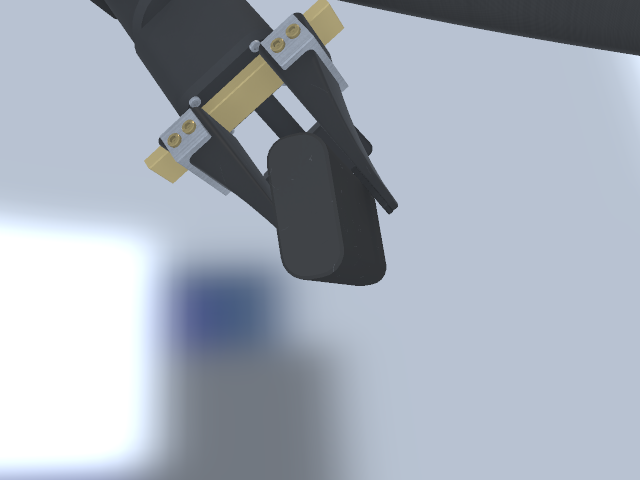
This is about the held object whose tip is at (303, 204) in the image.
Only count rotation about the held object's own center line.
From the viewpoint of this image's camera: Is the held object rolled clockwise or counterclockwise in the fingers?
Clockwise
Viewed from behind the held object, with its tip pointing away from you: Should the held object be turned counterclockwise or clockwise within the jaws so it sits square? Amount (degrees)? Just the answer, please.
Clockwise, 30°
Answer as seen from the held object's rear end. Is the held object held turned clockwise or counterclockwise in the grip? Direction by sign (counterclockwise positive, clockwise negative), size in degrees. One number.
+30
